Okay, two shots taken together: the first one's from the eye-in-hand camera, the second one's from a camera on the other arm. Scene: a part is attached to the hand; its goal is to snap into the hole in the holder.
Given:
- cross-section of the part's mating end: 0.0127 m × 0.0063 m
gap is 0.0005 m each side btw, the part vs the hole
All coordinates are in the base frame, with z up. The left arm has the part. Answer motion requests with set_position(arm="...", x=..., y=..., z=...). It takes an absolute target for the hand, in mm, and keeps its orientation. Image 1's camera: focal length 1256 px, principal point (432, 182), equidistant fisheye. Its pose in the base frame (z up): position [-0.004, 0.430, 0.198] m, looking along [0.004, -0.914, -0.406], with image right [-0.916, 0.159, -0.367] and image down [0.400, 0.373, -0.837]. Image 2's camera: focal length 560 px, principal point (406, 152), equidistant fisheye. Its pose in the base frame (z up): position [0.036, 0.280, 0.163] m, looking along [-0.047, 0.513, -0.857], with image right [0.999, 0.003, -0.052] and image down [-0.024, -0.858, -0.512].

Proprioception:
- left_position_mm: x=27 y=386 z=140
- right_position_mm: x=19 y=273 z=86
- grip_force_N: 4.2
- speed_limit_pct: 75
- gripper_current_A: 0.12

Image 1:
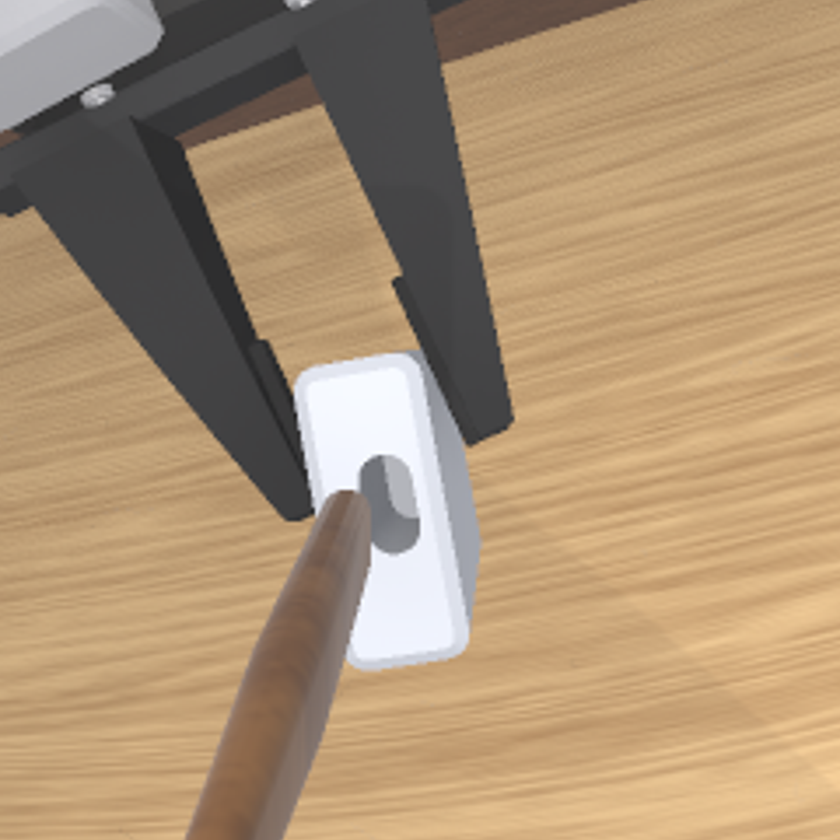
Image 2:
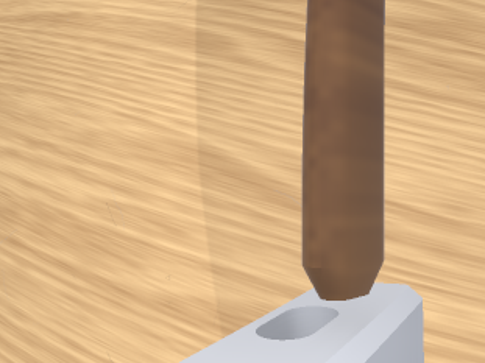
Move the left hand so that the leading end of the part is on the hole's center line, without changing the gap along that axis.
set_position(arm="left", x=21, y=386, z=141)
